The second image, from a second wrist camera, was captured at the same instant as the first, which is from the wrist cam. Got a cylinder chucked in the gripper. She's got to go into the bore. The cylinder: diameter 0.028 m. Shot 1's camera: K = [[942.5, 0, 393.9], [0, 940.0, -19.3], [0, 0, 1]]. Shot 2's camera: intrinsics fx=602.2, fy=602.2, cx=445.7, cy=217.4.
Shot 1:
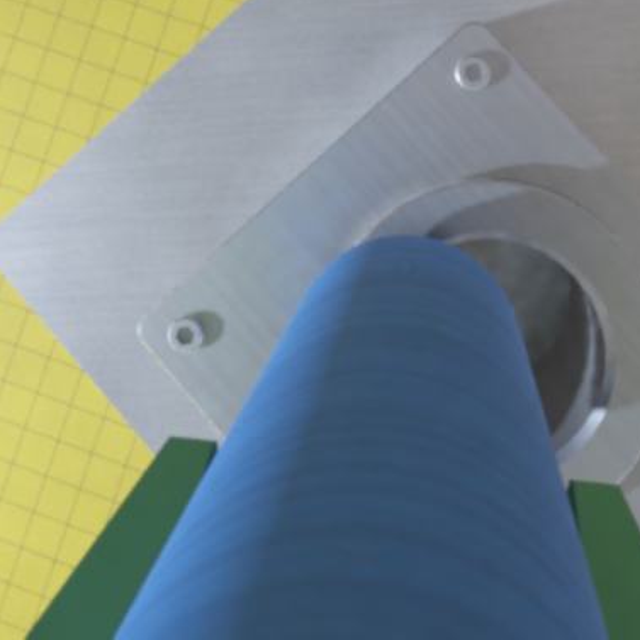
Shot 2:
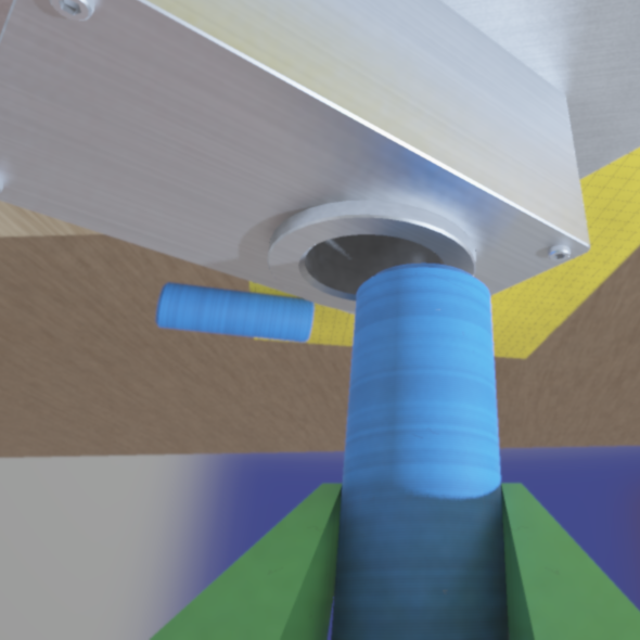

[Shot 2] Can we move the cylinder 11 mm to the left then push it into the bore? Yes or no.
Yes. It's already straight, so go ahead.
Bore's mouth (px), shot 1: (491, 356)
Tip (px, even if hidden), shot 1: (406, 347)
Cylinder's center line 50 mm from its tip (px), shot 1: (381, 570)
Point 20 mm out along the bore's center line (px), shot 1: (501, 418)
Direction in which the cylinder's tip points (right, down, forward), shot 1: [0.05, 0.07, 1.00]
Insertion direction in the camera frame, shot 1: [0.05, 0.07, 1.00]
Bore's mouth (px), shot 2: (373, 272)
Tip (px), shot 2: (423, 290)
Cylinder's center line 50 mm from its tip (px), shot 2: (421, 561)
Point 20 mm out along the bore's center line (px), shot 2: (367, 363)
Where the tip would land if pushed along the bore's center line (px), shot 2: (423, 274)
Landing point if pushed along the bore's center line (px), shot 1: (407, 337)

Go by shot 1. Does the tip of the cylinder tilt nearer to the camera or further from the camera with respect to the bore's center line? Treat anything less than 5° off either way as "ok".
ok
